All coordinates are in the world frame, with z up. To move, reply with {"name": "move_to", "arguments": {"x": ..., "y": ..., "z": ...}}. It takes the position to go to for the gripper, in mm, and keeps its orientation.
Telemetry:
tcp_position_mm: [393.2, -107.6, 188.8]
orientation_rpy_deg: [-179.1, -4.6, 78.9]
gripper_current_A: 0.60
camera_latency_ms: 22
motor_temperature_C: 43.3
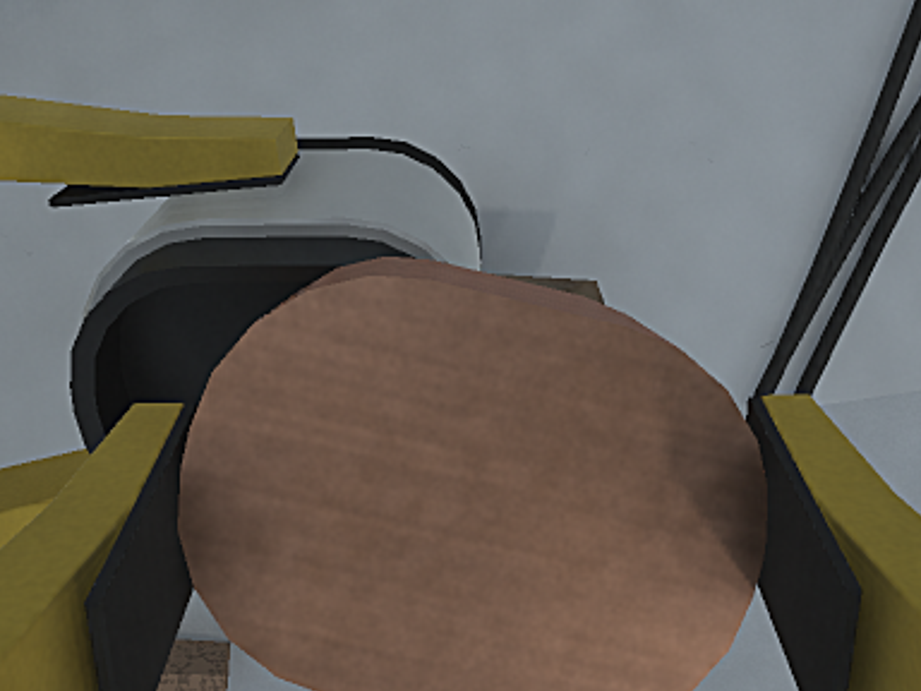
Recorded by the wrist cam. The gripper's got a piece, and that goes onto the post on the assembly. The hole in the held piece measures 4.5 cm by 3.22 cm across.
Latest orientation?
[-179.1, -4.6, 78.9]
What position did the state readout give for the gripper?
[393.2, -107.6, 188.8]
